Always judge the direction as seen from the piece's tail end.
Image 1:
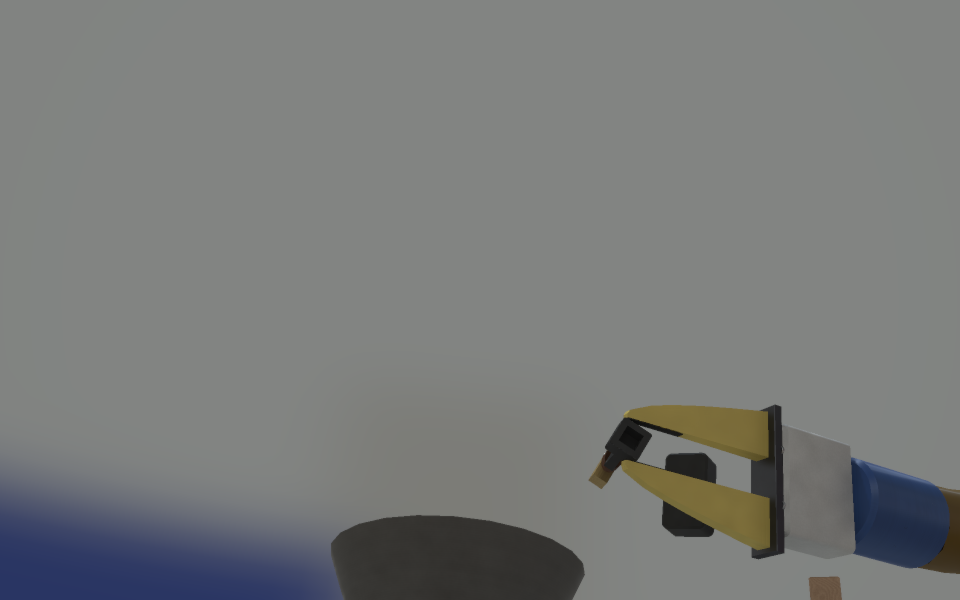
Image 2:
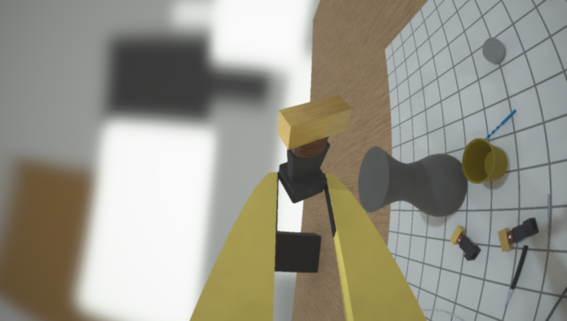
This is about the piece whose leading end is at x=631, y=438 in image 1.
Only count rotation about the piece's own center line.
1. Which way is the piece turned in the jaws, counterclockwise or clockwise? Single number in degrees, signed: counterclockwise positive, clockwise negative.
27
